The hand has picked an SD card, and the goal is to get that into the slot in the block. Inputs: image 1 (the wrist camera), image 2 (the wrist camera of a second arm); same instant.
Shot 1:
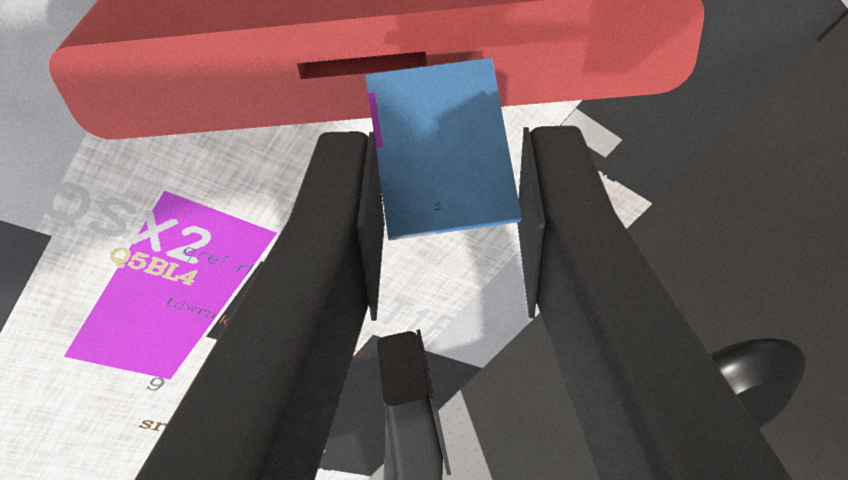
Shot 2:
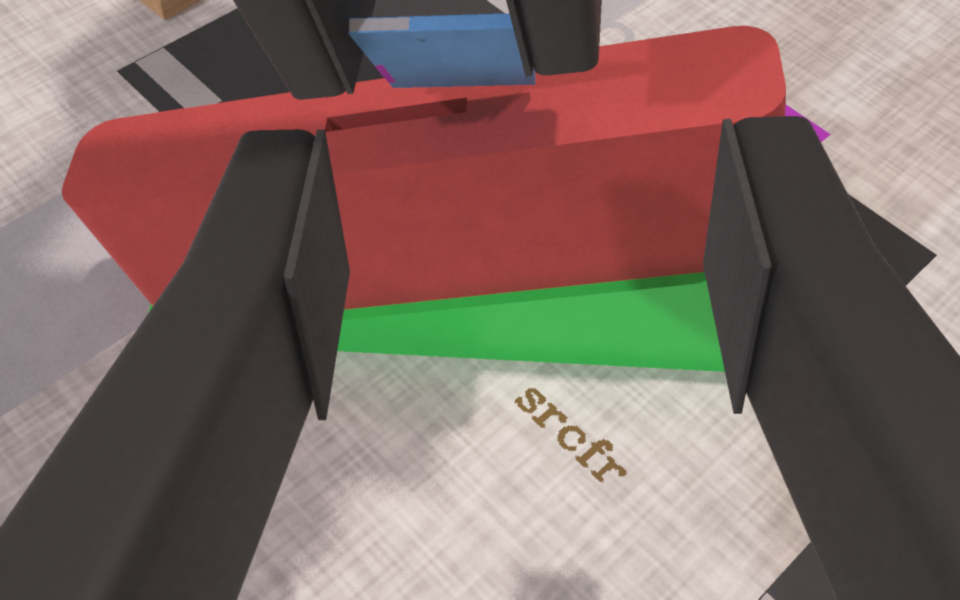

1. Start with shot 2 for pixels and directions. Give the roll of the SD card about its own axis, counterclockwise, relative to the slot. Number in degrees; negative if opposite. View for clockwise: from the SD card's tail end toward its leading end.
-3.8

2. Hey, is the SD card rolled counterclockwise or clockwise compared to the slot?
Clockwise

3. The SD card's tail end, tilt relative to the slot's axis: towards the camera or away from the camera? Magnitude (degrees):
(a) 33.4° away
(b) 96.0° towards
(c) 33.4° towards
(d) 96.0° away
c

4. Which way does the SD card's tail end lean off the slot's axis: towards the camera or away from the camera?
Towards

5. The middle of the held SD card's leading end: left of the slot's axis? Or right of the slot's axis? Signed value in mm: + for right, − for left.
12.9

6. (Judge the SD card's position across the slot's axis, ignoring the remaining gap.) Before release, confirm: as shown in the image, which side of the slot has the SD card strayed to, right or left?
Right
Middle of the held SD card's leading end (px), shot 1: (428, 68)
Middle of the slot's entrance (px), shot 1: (362, 65)
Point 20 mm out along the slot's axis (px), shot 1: (352, 123)
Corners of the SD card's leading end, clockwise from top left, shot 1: (365, 73), (491, 56), (490, 62), (366, 79)
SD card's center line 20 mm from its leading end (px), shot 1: (444, 167)
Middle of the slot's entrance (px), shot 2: (395, 114)
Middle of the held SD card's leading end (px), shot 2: (463, 80)
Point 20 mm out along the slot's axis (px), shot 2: (358, 25)
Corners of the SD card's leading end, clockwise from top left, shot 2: (393, 76), (535, 72), (535, 85), (393, 88)
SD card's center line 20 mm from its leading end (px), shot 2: (446, 47)
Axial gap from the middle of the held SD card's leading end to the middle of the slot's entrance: 4.8 mm
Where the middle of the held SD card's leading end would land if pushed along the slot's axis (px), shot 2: (470, 100)
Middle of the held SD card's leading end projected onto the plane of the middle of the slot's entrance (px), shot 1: (429, 55)

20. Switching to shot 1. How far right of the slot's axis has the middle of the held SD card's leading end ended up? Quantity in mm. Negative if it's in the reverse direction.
12.8
